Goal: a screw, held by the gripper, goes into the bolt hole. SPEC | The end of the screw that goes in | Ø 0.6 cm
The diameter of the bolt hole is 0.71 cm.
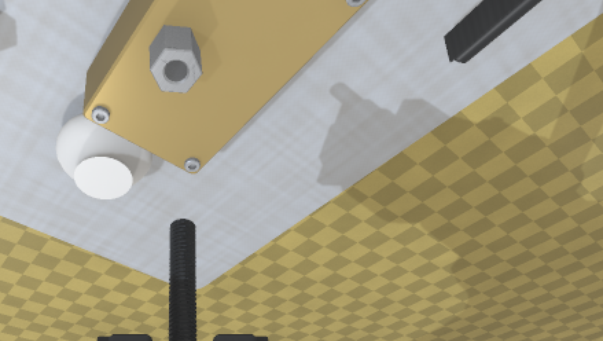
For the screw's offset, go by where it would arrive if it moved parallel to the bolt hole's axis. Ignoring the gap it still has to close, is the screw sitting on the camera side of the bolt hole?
Yes
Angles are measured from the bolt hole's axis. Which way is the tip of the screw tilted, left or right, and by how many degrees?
Right, 2 degrees
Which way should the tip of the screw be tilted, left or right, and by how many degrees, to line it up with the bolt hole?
Left, 2 degrees
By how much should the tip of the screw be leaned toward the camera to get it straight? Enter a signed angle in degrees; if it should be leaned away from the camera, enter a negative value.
-4°
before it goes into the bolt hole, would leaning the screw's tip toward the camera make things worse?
yes
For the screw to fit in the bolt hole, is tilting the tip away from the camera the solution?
Yes
